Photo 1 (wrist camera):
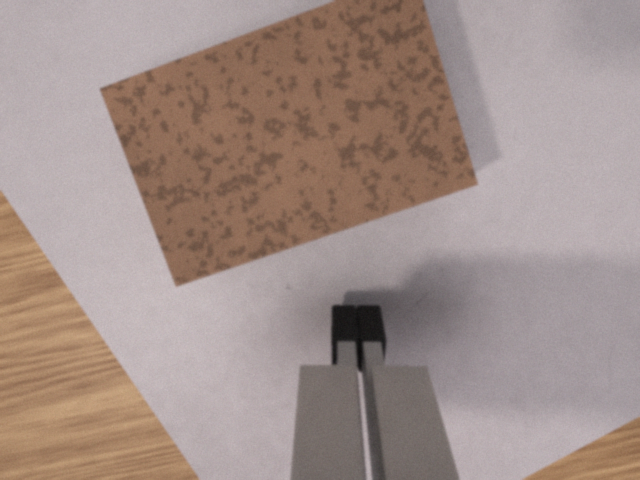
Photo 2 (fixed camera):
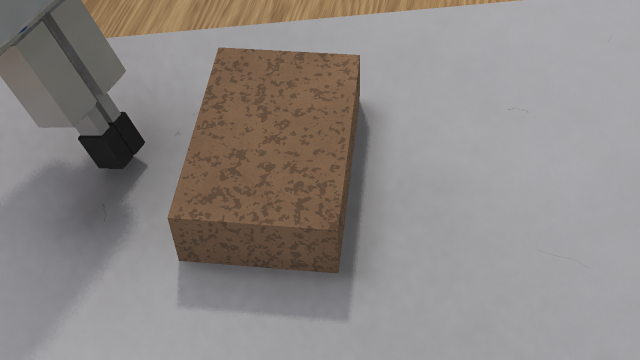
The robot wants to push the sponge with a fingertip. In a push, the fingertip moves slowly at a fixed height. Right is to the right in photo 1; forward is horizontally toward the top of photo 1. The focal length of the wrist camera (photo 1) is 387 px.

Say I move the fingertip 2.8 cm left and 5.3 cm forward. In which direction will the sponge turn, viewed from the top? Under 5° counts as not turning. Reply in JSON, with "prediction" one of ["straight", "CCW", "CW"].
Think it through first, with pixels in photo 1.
The push goes from (355, 321) to (278, 175).
In photo 1, it goes mostly up.
The center of mass is at (293, 143).
The push's line passes left of the center of mass.
Pushing up, left of the center of mass, turns it clockwise.
Answer: {"prediction": "CW"}
